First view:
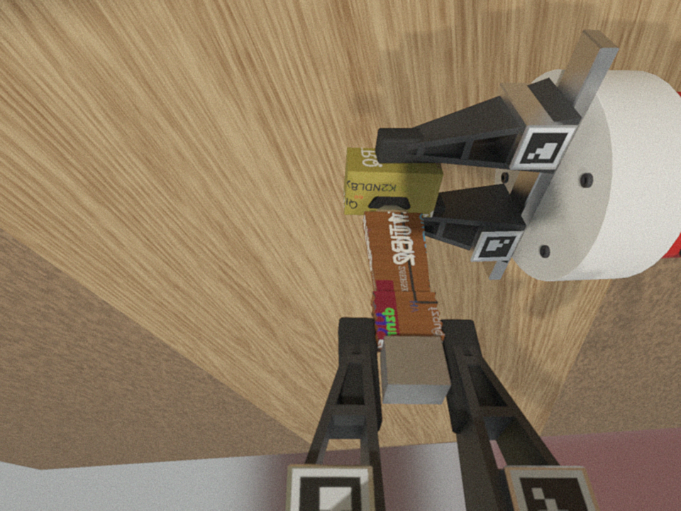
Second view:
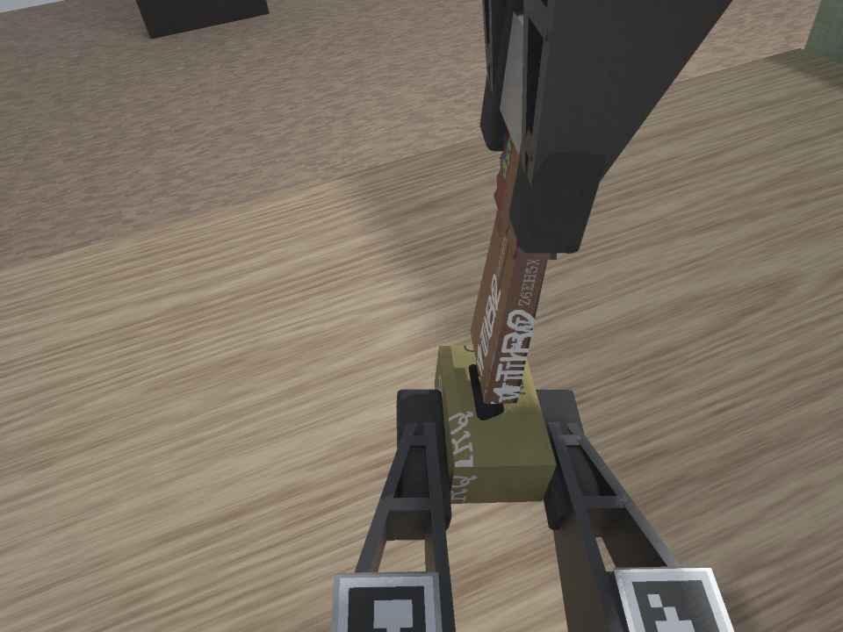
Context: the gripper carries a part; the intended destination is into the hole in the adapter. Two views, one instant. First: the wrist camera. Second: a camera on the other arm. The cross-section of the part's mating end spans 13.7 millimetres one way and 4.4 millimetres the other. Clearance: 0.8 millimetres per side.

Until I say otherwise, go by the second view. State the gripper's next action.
It's lined up and straight, so push it straight in.
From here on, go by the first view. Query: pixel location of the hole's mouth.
(390, 202)
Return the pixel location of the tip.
(390, 207)
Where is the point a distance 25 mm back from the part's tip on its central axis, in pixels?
(397, 261)
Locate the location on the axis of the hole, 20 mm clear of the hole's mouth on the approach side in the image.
(395, 244)
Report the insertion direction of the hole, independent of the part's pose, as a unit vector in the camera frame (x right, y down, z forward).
[-0.01, -0.74, 0.67]
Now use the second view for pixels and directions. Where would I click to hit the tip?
(488, 383)
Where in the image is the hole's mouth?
(486, 390)
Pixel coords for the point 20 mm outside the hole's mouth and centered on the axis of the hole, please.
(501, 322)
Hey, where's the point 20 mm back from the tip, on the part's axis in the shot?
(503, 313)
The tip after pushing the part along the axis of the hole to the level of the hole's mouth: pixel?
(486, 390)
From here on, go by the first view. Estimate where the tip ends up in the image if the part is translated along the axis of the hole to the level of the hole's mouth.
(390, 202)
